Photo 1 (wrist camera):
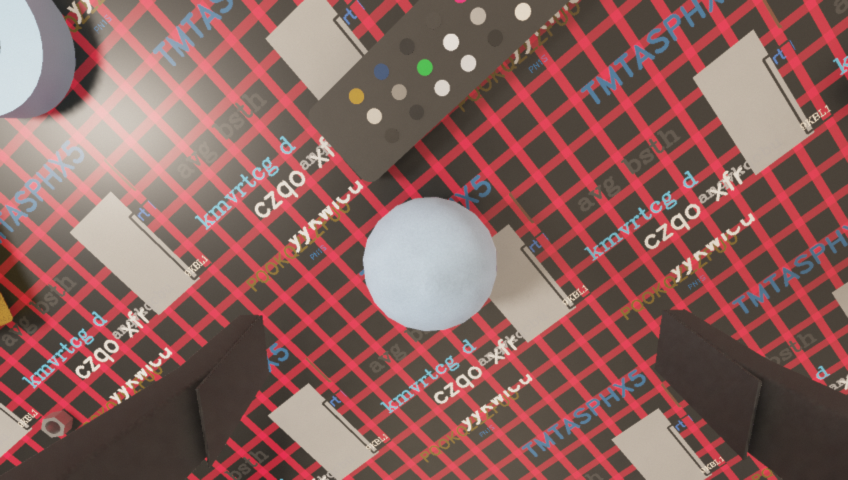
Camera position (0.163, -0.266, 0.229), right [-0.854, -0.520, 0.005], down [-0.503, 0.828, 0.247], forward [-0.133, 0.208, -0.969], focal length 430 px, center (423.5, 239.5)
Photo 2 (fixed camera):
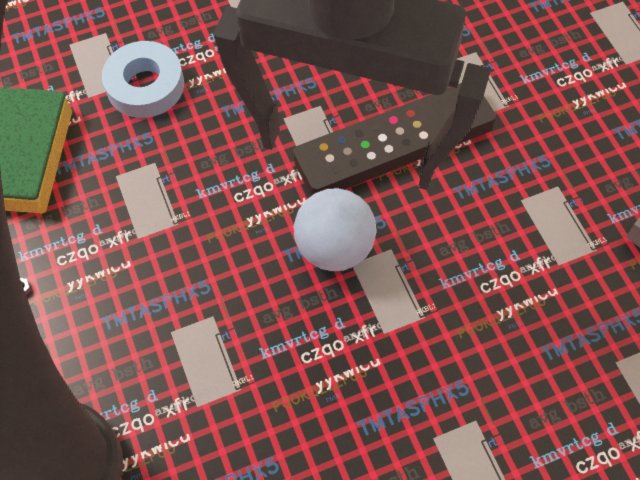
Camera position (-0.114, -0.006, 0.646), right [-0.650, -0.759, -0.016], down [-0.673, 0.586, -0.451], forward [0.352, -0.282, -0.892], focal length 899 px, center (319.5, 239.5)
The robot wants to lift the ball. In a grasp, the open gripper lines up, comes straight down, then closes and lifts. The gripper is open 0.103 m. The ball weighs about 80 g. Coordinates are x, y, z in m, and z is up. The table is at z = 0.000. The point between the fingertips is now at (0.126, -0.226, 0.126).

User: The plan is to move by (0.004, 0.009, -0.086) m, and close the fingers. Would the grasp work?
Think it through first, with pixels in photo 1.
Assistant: Open fingertips: (315, 264) and (539, 261)
Their height above the table: 0.040 m
Way in: clear.
The fingers overlap it by 0.023 m from their tips.
Width at the pads: 0.060 m
Once gripped, the pads press on it about 10° from head-on.
Weight: about 80 g
Center of mass: (430, 263), 0.003 m horizontally from the middle of where it's gripped
The pads can hold that.
Answer: Yes.
